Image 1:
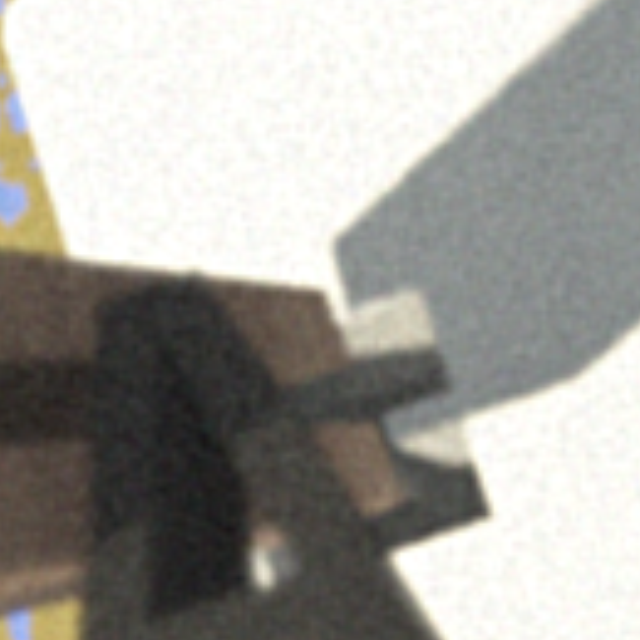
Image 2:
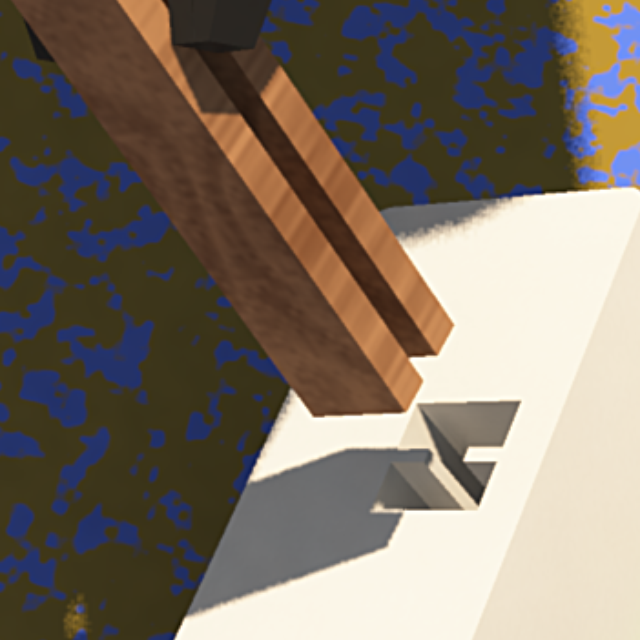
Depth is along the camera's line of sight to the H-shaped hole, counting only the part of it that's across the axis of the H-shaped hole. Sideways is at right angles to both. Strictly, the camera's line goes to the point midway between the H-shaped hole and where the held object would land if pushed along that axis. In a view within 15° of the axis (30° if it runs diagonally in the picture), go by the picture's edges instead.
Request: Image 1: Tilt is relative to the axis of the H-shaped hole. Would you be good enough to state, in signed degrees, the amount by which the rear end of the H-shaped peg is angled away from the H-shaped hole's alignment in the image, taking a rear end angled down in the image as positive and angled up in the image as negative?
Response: +5°
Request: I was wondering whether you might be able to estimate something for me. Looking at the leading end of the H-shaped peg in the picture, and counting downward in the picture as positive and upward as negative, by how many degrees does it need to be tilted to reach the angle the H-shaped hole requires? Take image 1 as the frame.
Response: +5°
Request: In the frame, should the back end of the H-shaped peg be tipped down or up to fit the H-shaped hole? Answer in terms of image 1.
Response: up
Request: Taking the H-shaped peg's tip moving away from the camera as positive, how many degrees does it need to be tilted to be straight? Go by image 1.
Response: -5°
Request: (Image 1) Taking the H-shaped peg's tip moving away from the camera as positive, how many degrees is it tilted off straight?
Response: 5°
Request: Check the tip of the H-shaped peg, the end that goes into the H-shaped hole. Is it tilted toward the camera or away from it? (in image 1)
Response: Away from it
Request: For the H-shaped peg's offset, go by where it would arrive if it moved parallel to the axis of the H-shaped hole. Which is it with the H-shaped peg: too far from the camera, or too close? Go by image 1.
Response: Too far from the camera, 1 mm.
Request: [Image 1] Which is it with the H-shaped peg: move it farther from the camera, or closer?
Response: Move it closer to the camera, 1 mm.
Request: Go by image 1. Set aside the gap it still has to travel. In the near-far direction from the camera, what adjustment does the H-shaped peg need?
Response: Move it nearer the camera.
